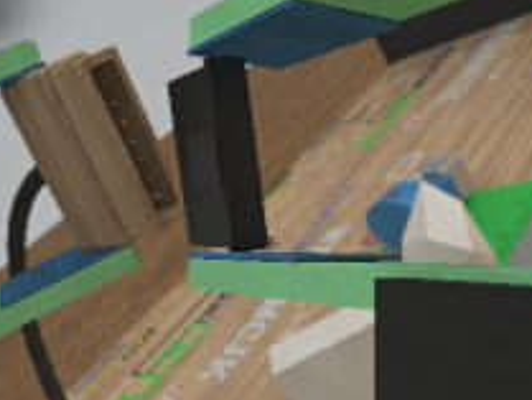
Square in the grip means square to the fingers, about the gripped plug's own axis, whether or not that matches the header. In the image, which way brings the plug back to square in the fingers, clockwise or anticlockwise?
clockwise
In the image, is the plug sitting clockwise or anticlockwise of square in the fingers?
anticlockwise
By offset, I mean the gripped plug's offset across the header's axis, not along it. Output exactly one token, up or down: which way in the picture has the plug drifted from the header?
down
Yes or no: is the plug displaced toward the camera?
No
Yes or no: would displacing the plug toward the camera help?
Yes
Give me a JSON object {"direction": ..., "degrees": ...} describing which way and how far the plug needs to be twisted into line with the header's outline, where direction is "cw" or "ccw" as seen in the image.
{"direction": "ccw", "degrees": 20}
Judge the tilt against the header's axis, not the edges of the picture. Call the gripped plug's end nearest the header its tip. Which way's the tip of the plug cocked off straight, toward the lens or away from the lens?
Away
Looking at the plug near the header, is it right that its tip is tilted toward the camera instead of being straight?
No
